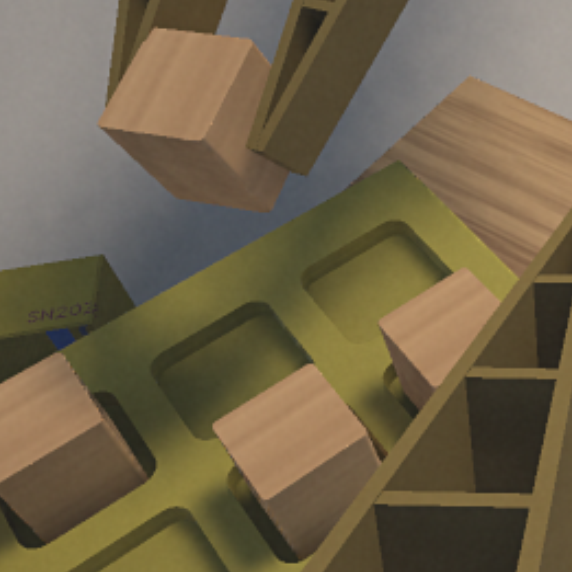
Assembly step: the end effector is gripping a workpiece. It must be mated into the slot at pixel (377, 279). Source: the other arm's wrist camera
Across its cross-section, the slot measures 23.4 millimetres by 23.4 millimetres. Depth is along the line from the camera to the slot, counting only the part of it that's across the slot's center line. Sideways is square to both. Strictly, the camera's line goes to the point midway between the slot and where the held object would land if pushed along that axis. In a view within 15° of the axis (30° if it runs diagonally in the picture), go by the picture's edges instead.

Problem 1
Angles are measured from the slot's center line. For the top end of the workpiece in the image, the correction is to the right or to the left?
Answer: right
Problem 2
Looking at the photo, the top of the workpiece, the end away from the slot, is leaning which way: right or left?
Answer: left
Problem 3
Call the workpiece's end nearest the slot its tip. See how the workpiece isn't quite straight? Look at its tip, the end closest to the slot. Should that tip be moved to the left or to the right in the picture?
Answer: Left
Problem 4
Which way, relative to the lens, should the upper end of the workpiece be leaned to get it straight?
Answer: Away from the lens
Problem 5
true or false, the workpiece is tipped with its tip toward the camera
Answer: false
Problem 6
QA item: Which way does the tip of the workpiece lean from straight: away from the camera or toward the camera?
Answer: The tip leans 7° away from the camera.
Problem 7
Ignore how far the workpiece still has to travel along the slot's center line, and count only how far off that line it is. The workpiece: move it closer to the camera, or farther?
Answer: Farther
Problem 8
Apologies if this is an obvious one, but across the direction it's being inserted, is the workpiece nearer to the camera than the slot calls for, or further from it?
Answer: nearer
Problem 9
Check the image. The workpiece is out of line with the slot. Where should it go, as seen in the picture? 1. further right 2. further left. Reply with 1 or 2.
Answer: 1
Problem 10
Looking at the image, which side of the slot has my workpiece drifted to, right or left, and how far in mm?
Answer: Left, 13.1 mm
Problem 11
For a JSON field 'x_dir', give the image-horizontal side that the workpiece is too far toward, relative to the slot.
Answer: left
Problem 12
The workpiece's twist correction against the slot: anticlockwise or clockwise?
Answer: The twist correction is clockwise.
